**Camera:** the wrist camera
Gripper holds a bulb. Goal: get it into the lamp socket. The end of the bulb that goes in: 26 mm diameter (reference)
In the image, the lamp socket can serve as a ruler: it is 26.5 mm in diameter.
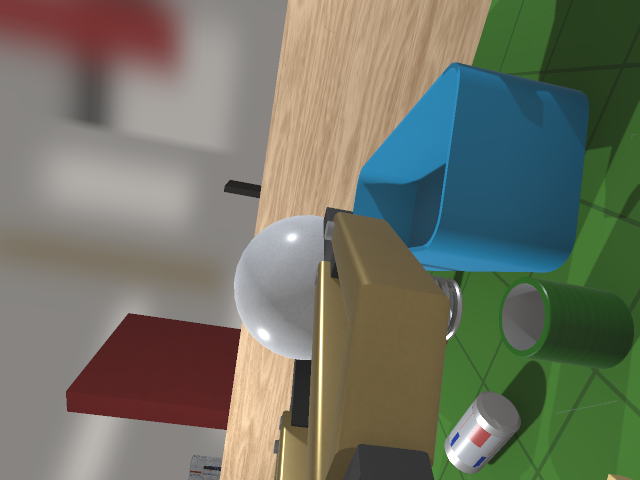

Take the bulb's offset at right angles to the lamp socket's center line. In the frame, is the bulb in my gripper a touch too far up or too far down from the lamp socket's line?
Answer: down
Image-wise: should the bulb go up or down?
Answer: Up
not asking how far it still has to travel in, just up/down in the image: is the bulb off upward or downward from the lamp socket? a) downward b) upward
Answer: a
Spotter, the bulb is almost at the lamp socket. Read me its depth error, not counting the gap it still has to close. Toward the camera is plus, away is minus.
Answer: -6.2 mm
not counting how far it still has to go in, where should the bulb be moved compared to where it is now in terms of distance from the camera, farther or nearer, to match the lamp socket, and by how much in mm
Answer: nearer, 6.2 mm
